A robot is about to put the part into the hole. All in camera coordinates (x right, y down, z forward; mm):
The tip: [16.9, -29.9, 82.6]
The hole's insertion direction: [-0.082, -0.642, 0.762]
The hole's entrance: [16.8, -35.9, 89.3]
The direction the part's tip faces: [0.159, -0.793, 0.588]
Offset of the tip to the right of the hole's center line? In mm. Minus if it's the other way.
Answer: -0.7
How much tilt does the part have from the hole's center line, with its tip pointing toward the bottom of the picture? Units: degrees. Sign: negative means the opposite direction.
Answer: -13
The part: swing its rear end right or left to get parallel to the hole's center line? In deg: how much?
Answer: Right, 14°
